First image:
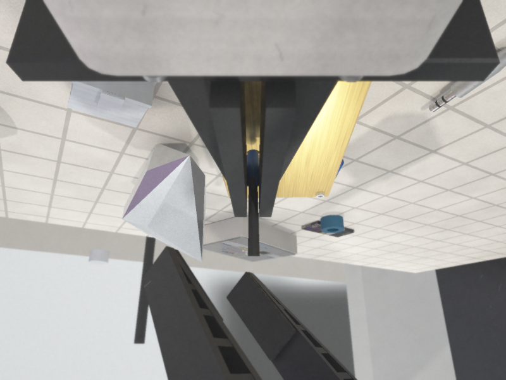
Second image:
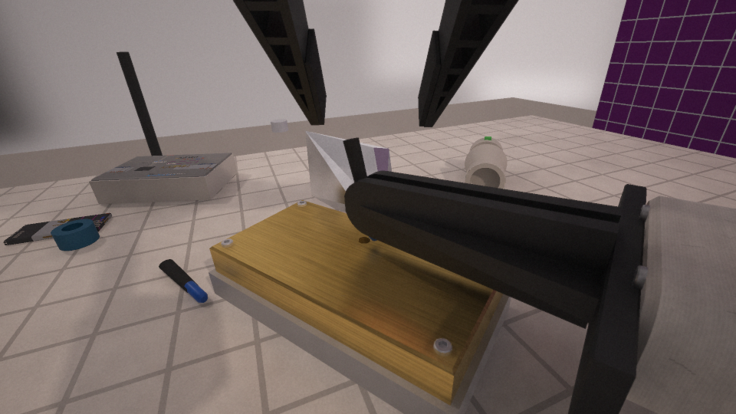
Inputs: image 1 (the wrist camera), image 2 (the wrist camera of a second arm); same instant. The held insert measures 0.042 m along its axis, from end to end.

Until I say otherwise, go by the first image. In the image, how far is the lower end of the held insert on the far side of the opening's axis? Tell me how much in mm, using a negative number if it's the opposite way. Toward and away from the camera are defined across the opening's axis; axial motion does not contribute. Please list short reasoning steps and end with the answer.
The first image: tip at [252, 150], opening at [253, 152]
The second image: tip at [375, 239], opening at [364, 240]
Let g be the gap along the axis, d the offset away from the first image's camera, and s the offset to the right in the first image
s ≈ -0.2 mm
In the first image it looks -0.7 mm out along the axis: 0.88 g + 0.48 d = -0.7
In the second image it looks 4.7 mm across the axis (right is positive): -0.77 d - 0.64 s = 4.7
Solving: g = 2.4 mm, d = -5.9 mm
Answer: -5.9

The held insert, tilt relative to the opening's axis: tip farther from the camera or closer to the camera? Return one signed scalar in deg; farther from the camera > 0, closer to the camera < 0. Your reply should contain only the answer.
-14

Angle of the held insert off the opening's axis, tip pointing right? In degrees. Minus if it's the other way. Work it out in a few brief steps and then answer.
Tip at [252, 150]
30 mm back along its center line: [253, 224]
If it were straight, that would be at [252, 220]
The difference has a component of 0.9 px right
At about 2.58 px/mm, that's 0.9 / 2.58 = 0.3 mm
Its tail end leans asin(0.3 / 30) = 1° that way, so its tip points left
Answer: -1
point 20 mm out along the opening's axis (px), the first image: [253, 196]
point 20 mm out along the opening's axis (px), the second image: [362, 198]
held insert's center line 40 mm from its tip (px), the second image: [352, 145]
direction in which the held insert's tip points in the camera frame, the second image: [0.23, 0.92, 0.31]
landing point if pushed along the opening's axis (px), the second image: [375, 244]
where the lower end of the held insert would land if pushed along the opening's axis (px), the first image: [252, 145]
